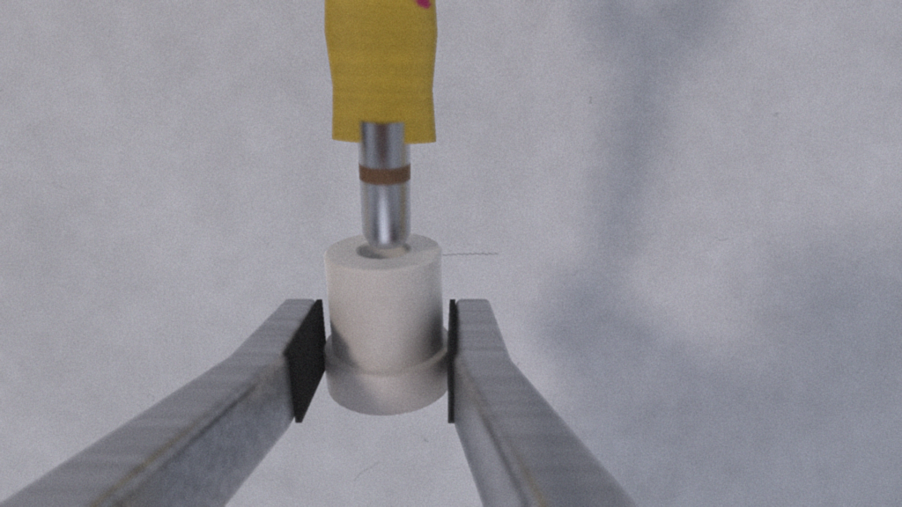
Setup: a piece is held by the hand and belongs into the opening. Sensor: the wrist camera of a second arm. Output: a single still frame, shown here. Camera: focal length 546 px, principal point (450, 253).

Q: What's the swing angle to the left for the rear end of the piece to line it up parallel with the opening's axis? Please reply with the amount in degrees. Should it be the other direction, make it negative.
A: 1

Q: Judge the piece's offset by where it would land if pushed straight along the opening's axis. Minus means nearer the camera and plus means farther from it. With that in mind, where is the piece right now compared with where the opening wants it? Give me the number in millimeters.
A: -4 mm

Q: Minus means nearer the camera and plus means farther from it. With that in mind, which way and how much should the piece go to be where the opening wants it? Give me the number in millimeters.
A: +4 mm

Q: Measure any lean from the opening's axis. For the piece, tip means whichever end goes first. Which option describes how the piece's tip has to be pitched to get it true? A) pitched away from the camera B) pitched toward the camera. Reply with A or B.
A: B
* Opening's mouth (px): (383, 249)
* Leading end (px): (387, 241)
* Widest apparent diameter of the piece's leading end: 36 px
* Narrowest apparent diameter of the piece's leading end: 15 px
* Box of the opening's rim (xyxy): [357, 240, 409, 258]
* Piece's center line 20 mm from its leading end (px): (383, 108)
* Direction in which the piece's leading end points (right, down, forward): [-0.02, 0.90, 0.43]
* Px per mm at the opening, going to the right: 6.3
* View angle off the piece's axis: 66 deg
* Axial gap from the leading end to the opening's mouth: 0.3 cm
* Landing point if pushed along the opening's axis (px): (387, 257)
